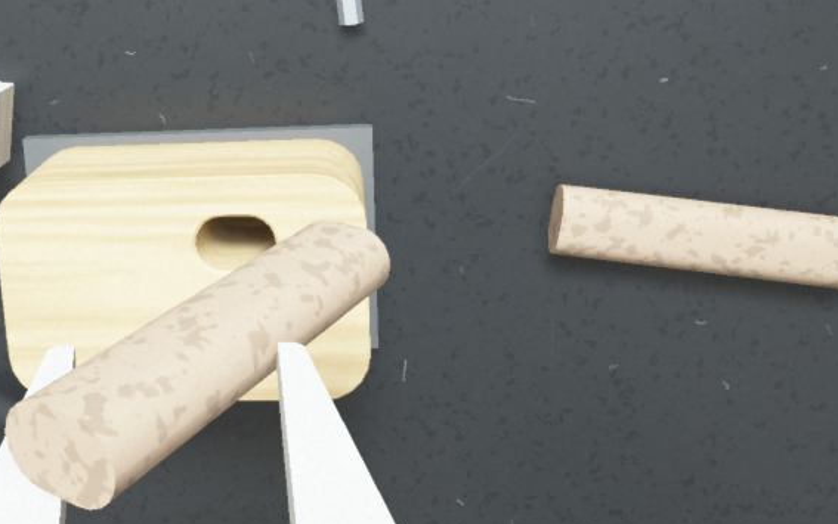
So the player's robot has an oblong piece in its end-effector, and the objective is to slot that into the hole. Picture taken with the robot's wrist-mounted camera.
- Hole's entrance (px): (235, 244)
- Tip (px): (343, 255)
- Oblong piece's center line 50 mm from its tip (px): (161, 383)
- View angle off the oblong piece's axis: 35 deg
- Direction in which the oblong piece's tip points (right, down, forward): [0.56, -0.25, 0.79]
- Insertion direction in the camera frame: [0.12, -0.23, 0.97]
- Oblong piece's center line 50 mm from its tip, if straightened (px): (343, 393)
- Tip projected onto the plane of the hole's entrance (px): (343, 180)
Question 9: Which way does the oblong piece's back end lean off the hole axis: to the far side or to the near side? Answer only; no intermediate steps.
Far side
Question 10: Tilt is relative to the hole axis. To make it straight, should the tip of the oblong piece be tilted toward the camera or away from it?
The tip should be tilted 8° away from the camera.
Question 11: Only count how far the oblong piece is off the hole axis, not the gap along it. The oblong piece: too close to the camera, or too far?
Too close
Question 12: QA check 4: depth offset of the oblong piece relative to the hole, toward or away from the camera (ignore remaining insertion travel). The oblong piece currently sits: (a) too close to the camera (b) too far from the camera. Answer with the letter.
a
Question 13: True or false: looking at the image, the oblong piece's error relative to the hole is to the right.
True
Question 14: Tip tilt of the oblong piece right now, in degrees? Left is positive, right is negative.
-27°
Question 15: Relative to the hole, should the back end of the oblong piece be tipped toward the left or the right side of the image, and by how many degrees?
Toward the right side, 27 degrees
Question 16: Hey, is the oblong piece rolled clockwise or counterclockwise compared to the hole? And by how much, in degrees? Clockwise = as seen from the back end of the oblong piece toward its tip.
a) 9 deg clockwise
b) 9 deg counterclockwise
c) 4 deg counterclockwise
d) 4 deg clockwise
d
